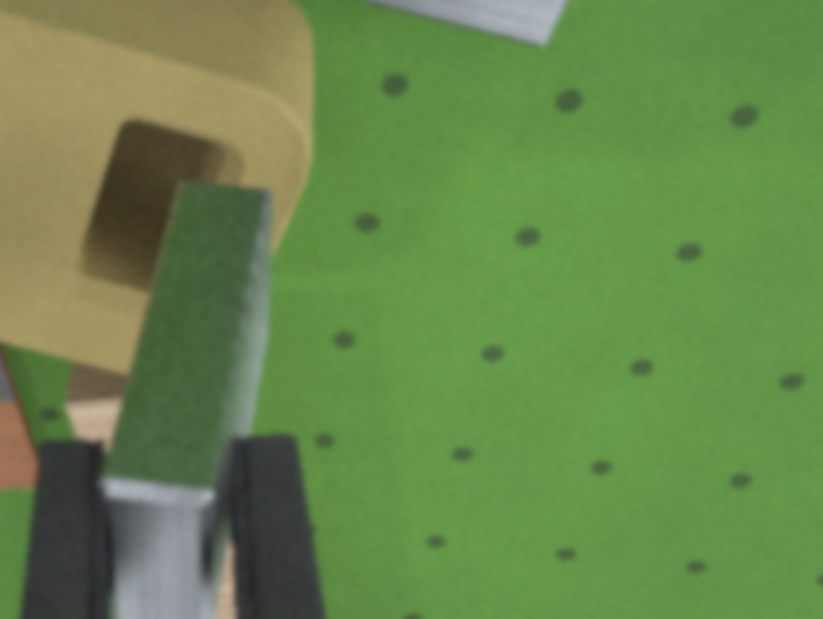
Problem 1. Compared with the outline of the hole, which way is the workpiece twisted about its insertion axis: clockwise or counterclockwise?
It's twisted counterclockwise.

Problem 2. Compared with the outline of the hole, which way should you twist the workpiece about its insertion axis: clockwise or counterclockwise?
Twist it clockwise.

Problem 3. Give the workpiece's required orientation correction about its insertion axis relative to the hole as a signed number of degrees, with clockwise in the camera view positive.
17°

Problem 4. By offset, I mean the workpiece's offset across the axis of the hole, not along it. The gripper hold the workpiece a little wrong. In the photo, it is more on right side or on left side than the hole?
Right side

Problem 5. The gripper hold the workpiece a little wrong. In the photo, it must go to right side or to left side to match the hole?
Left side

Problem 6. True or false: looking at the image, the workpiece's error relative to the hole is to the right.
True

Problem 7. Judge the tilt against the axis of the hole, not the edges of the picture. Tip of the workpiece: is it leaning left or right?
Right.

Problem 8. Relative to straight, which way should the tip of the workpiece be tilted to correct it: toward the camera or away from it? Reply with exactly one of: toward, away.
away

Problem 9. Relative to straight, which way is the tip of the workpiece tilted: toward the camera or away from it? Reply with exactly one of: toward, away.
toward

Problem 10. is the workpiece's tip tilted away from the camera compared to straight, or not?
no

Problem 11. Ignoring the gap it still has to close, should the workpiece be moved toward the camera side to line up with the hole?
No

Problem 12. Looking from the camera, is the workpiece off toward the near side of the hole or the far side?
Near side

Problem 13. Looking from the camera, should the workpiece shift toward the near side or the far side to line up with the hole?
Far side
